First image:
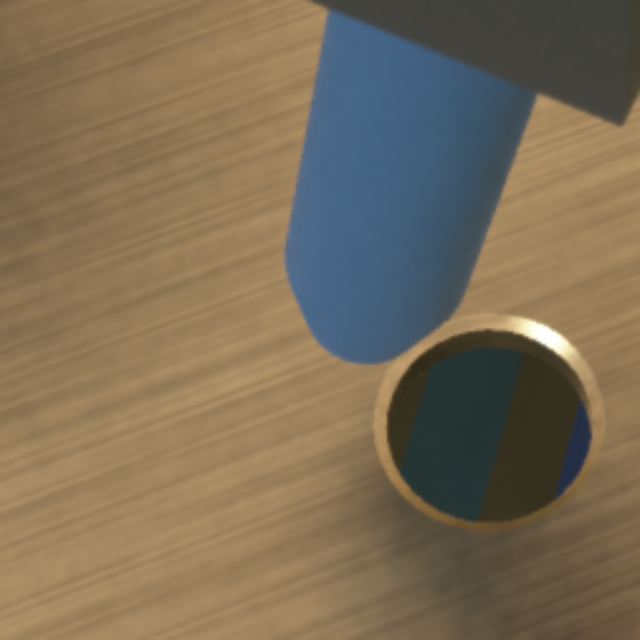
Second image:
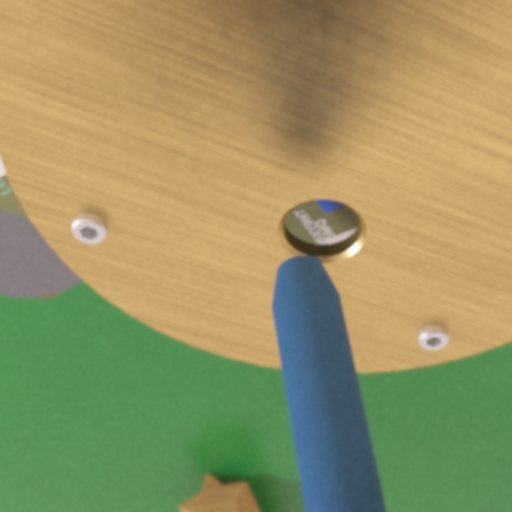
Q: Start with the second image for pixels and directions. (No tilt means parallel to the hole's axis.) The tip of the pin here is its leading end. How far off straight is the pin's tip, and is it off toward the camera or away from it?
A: 6.5°, toward the camera
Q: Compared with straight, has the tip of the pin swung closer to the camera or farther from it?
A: closer
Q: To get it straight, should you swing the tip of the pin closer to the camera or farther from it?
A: farther
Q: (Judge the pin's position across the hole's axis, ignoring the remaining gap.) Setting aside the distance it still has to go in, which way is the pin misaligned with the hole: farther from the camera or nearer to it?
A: Nearer
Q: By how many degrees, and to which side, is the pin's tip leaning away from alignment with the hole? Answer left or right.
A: 9.7 degrees, left
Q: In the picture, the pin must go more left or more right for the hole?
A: More right
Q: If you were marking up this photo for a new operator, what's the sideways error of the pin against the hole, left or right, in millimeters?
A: Left, 3 mm
